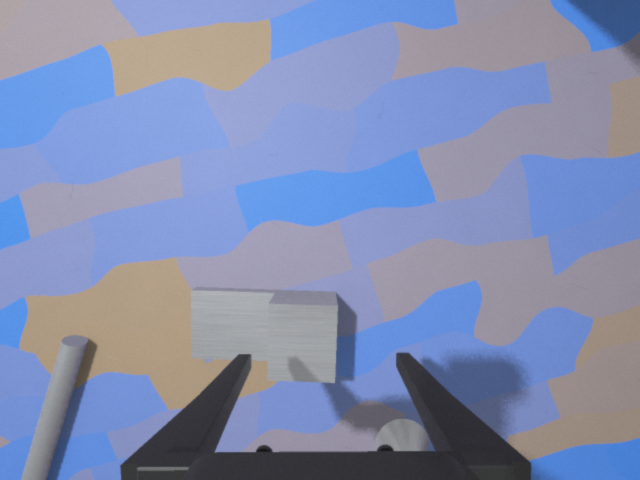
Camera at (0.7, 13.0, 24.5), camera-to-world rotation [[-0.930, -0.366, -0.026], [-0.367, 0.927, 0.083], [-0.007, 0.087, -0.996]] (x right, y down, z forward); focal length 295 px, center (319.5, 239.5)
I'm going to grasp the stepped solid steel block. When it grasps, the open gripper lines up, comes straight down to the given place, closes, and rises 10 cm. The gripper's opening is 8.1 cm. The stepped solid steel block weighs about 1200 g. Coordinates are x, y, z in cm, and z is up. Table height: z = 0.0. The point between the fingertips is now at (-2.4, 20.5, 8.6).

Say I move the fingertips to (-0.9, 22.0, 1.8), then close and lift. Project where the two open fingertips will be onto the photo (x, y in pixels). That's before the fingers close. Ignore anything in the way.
(247, 328) and (349, 327)

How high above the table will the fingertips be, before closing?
1.8 cm

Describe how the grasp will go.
It's held firmly, and lifts cleanly.

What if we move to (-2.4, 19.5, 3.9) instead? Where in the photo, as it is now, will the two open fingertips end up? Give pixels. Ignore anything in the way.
(272, 315) and (385, 314)

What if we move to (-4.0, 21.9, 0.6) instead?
(286, 334) and (382, 334)

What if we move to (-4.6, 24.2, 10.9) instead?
(255, 465) and (418, 464)

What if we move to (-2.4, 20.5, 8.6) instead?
(251, 359) and (395, 358)

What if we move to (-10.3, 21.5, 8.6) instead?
(374, 424) and (517, 423)

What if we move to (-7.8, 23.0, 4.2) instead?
(324, 387) and (436, 386)
